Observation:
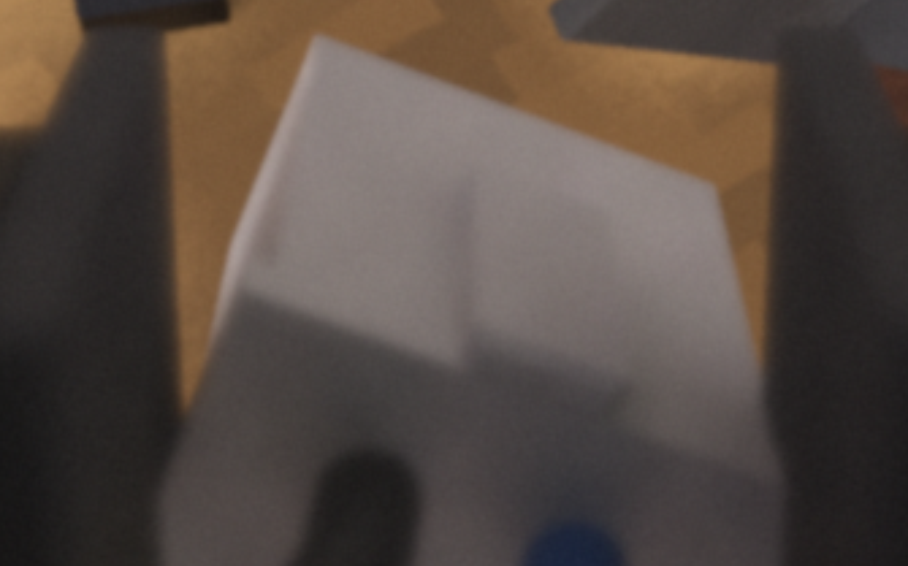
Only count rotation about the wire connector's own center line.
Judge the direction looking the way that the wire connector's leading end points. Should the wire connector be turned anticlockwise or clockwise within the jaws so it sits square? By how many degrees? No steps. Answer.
anticlockwise, 22.1°
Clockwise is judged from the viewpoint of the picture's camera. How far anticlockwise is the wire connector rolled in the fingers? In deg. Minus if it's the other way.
-22.1
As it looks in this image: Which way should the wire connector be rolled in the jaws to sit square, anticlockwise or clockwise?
anticlockwise
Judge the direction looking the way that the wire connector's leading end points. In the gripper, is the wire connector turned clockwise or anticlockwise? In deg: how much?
clockwise, 22.1°
